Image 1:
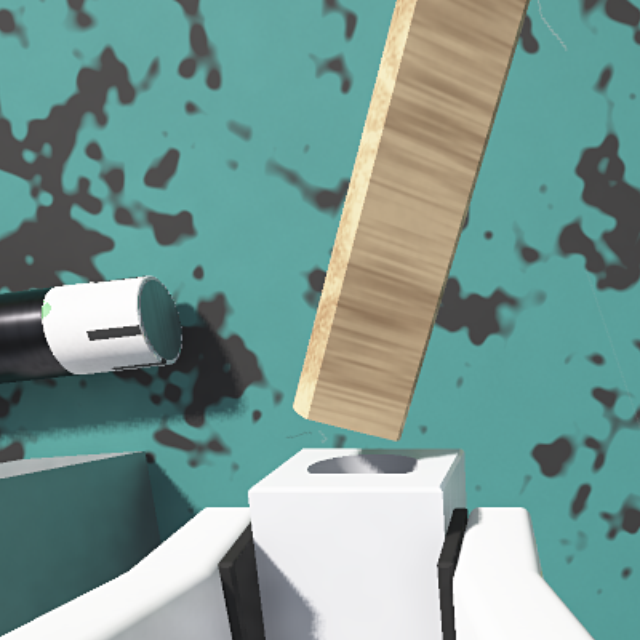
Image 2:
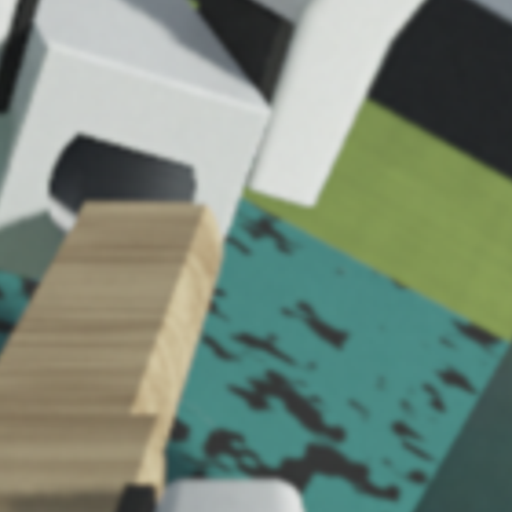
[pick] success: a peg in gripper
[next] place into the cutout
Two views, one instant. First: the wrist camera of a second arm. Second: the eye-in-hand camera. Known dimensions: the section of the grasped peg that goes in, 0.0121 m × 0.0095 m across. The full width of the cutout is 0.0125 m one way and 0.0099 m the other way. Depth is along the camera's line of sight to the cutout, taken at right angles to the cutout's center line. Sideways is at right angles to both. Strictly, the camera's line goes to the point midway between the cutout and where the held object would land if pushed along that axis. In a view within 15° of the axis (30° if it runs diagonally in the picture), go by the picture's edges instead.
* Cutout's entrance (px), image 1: [365, 466]
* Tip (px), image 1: [347, 421]
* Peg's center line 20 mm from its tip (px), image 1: [397, 242]
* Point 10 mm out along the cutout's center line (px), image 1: [358, 374]
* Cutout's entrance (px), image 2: [123, 189]
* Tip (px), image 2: [148, 244]
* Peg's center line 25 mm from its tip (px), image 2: [106, 343]
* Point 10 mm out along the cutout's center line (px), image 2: [147, 235]
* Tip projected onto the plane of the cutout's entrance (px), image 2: [137, 223]
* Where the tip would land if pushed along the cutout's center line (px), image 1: [351, 461]
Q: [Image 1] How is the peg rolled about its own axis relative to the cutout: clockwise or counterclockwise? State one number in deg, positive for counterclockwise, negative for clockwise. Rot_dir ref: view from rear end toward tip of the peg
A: 22
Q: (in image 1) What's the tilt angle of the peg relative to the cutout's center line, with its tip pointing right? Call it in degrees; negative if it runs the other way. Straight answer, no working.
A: -19
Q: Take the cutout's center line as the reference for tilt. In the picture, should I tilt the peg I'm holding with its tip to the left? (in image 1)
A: No
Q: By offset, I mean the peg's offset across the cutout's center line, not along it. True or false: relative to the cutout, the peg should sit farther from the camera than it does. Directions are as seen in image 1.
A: False
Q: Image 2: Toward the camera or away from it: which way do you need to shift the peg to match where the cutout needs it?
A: Toward
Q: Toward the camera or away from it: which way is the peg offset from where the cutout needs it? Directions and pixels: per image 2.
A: Away
